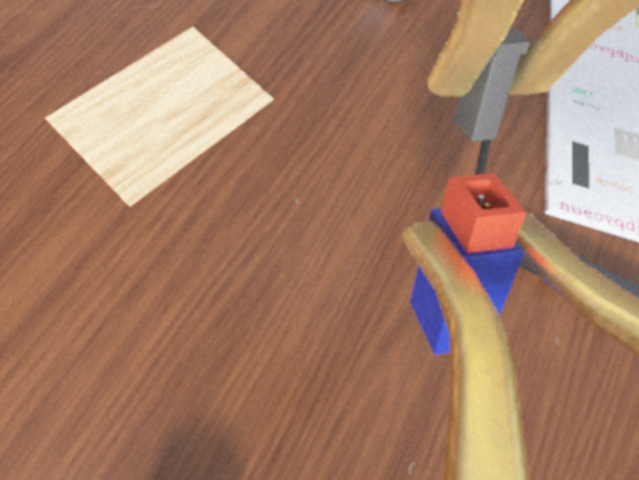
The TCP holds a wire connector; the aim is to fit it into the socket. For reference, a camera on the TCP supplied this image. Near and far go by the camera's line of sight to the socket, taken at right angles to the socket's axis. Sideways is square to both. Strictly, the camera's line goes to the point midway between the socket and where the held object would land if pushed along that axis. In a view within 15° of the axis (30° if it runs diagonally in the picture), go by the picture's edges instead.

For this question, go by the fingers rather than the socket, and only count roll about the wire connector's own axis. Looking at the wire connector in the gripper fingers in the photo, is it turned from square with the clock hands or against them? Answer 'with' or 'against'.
against
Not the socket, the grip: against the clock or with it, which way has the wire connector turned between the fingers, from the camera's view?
against
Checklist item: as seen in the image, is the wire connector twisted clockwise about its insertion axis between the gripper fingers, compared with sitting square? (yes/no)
No
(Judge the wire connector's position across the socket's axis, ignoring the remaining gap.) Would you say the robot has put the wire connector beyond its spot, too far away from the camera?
Yes
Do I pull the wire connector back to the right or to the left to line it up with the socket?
right
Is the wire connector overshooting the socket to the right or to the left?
left
